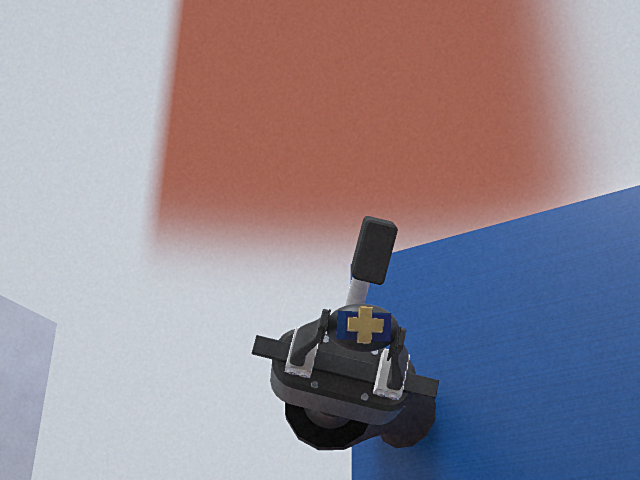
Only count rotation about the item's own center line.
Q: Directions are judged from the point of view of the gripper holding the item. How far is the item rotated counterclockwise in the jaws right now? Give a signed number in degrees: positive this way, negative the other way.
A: -11
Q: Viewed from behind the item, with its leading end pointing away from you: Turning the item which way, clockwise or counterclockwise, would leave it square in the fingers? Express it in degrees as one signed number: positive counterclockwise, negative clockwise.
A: 11
